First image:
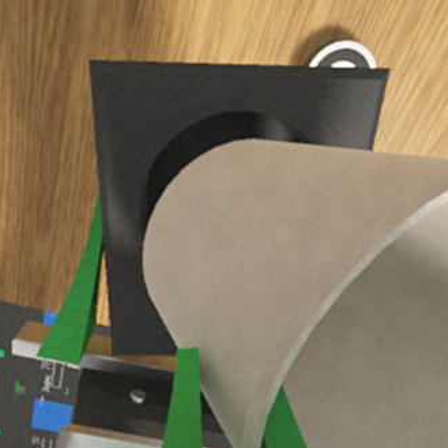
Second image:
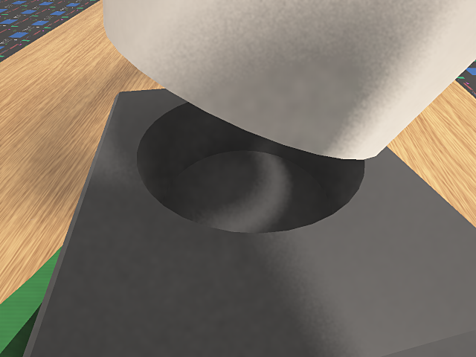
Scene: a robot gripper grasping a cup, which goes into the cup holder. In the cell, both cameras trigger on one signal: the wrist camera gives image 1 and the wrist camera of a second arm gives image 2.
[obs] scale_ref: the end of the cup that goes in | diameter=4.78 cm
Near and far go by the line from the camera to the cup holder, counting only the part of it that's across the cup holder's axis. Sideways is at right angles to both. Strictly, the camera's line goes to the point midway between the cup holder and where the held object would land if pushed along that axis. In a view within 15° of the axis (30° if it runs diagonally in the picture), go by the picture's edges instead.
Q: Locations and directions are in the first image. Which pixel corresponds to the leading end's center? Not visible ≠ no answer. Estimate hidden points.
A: [242, 250]
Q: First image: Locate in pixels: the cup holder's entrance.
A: [236, 218]
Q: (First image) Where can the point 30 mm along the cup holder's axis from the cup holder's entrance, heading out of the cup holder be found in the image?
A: [250, 261]
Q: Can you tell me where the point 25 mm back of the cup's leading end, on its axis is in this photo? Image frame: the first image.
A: [305, 294]
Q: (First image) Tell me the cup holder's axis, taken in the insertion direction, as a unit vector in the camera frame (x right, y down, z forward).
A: [0.00, -0.50, 0.87]
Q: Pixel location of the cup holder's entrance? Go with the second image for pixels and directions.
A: [249, 139]
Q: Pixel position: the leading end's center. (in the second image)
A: [258, 72]
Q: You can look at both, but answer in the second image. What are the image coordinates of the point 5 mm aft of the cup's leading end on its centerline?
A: [271, 42]
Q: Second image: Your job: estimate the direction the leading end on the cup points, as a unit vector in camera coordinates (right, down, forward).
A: [-0.37, 0.72, 0.59]
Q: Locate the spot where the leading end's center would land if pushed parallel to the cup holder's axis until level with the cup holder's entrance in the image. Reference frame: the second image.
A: [253, 146]
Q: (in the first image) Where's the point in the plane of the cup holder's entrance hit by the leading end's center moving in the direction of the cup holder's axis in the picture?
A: [235, 229]
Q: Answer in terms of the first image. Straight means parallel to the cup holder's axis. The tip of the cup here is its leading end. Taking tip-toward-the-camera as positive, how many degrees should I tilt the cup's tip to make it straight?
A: -8 degrees
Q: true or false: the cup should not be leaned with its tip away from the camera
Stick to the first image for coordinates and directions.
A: false
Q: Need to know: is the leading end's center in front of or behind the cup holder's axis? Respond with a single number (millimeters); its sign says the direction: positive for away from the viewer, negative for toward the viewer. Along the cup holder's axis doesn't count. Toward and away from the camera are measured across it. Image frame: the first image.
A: +2.7
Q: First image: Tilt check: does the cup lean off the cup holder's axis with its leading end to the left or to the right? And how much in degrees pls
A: 20 degrees left
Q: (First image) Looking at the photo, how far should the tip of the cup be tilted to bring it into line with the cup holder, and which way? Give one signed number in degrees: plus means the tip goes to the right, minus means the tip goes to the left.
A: 20°
